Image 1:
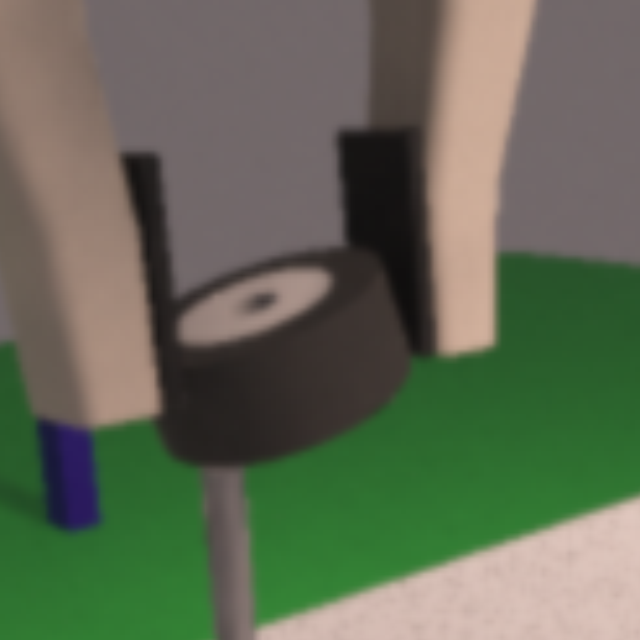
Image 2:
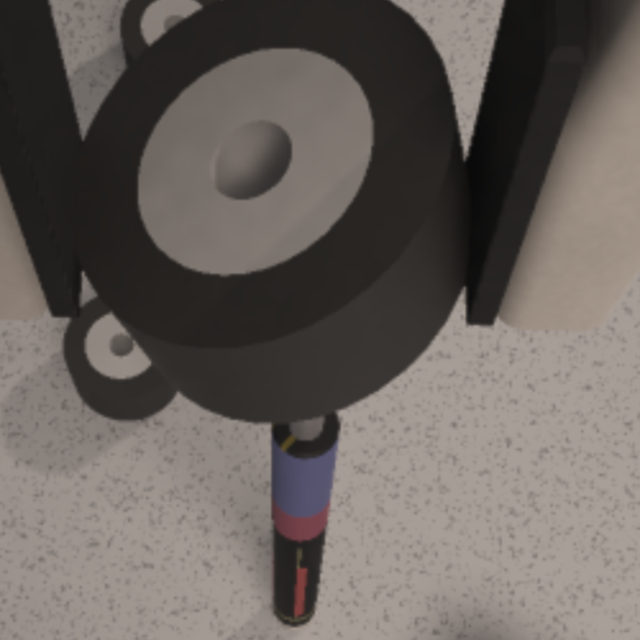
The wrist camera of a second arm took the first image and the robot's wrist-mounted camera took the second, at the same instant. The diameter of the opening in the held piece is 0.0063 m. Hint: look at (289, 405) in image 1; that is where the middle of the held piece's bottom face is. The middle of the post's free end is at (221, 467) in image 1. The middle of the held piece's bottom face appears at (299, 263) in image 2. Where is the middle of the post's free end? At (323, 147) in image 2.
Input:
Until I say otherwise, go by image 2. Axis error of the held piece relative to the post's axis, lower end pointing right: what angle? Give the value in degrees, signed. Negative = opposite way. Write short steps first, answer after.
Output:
Lower end at (299, 263)
10 mm back along its center line: (261, 182)
If it were straight, that would be at (302, 180)
The difference has a component of 41.1 px left
At about 13.41 px/mm, that's 41.1 / 13.41 = 3.1 mm
Its back end leans asin(3.1 / 10) = 18° that way, so its lower end points right
Final answer: +18

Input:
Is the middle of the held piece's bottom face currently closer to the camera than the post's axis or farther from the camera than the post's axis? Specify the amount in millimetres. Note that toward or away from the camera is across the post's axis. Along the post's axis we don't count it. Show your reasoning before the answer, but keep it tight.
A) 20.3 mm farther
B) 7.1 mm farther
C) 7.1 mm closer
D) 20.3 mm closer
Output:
Image 2: lower end at (299, 263), post at (323, 147)
Image 1: lower end at (289, 405), post at (221, 467)
Let g be the gap along the axis, d the offset away from image 2's camera, and s the offset to the right in image 2
s ≈ -1.6 mm
In image 2 it looks -8.6 mm out along the axis: 0.63 g + 0.78 d + 0.01 s = -8.6
In image 1 it looks 6.3 mm out along the axis: 0.97 g + 0.23 d + 0.12 s = 6.3
Solving: g = 11.5 mm, d = -20.3 mm
Final answer: D

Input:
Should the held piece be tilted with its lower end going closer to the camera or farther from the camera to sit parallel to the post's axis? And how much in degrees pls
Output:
0°
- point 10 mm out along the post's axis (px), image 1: (215, 388)
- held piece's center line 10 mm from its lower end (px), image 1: (259, 324)
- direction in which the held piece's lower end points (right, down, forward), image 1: [0.29, 0.85, 0.44]
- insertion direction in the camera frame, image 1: [0.04, 0.96, 0.28]
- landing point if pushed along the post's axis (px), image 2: (296, 339)
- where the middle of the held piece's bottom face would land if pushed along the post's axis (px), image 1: (296, 505)

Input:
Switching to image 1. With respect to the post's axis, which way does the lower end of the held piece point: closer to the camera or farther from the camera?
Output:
farther

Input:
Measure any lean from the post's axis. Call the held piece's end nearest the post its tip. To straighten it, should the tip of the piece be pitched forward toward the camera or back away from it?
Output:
The tip should be pitched forward toward the camera.

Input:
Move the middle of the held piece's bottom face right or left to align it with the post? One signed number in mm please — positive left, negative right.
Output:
+8.5

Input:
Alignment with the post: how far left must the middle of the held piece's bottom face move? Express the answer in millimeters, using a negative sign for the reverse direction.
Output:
+8.5
